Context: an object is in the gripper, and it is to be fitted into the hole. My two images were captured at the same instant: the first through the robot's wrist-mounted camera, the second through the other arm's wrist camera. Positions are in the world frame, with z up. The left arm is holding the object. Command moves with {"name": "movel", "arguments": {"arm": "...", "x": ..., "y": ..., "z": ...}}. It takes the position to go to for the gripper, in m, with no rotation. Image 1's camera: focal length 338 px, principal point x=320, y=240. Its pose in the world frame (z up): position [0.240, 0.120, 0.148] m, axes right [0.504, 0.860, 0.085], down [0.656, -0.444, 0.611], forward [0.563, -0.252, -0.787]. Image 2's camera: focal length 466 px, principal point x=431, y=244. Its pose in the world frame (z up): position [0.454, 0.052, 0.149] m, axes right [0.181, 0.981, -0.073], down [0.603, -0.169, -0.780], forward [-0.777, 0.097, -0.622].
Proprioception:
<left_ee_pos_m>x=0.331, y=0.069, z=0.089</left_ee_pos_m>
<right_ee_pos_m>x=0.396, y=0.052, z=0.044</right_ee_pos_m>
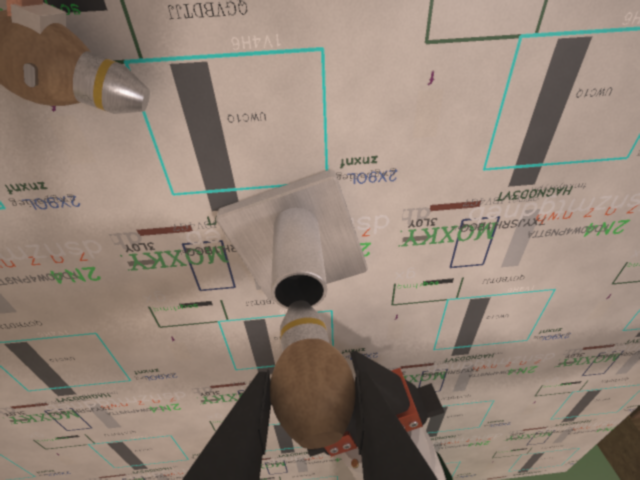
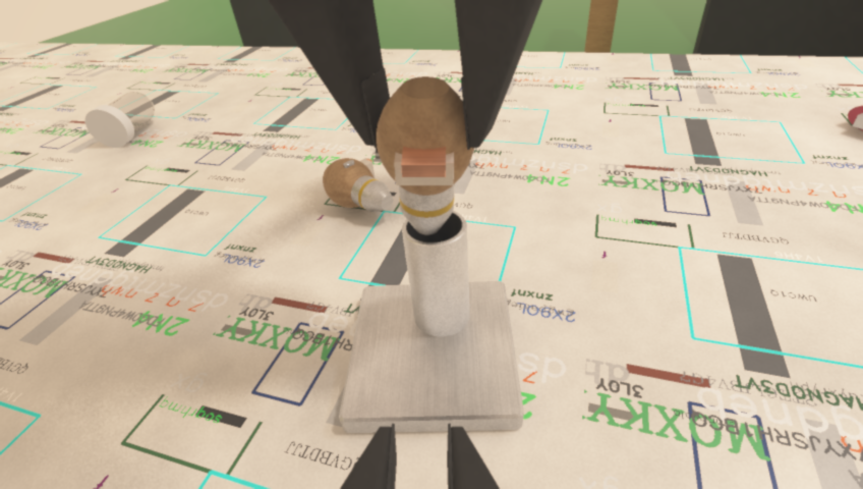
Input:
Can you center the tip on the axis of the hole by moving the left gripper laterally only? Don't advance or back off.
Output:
{"name": "movel", "arguments": {"arm": "left", "x": 0.327, "y": 0.072, "z": 0.089}}
